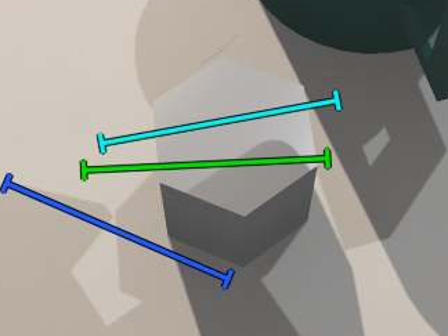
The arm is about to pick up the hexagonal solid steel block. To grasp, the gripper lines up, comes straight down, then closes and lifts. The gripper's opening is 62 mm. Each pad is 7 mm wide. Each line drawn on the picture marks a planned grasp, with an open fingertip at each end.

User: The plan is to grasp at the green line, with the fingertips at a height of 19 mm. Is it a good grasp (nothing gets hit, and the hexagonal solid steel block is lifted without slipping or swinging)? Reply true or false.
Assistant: true
